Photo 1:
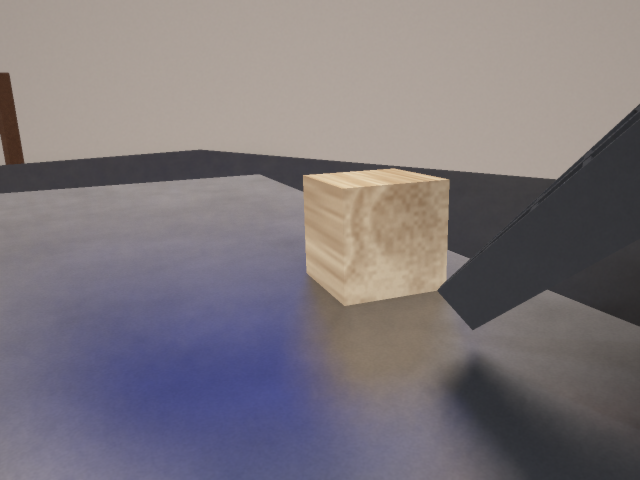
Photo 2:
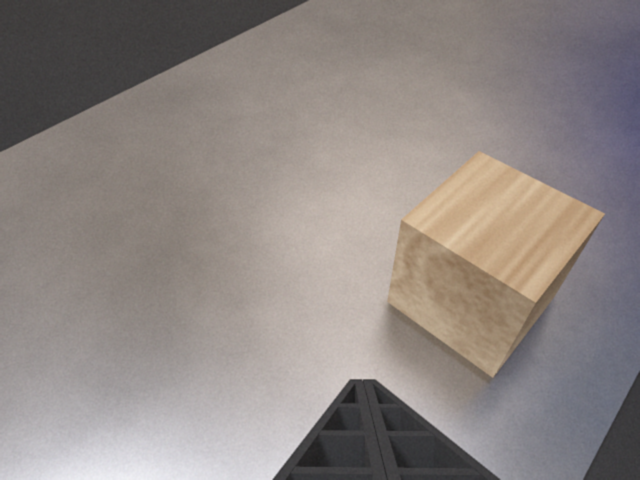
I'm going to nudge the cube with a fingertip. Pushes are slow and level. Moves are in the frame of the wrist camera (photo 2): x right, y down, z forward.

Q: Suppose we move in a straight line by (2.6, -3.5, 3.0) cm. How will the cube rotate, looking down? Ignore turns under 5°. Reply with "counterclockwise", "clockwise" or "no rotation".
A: clockwise

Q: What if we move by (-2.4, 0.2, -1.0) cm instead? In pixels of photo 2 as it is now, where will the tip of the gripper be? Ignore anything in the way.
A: (266, 427)
